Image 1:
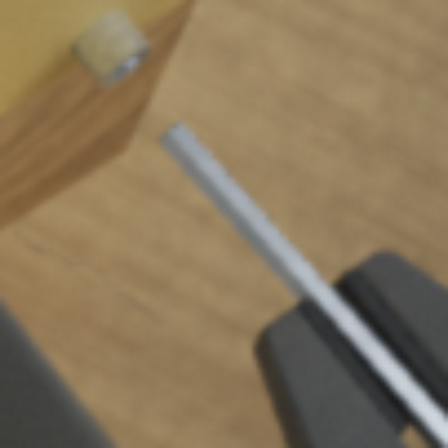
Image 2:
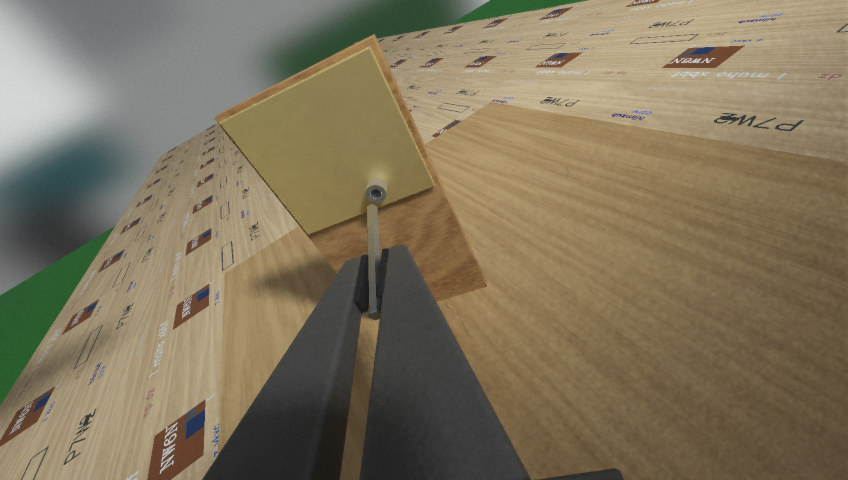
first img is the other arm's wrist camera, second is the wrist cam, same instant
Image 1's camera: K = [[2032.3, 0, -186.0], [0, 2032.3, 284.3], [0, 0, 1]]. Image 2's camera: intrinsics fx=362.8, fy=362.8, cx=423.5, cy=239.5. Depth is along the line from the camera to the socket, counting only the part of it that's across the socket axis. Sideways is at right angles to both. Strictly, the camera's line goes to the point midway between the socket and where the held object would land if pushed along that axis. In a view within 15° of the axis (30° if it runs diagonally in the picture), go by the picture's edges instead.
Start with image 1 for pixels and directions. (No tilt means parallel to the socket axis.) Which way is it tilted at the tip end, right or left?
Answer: left
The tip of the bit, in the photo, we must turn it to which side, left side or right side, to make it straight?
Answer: right
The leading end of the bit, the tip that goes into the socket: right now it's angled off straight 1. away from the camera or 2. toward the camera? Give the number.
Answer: 2
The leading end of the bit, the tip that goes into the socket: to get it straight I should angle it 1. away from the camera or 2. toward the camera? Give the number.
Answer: 1
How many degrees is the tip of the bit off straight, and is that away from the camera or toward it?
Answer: 5.9°, toward the camera
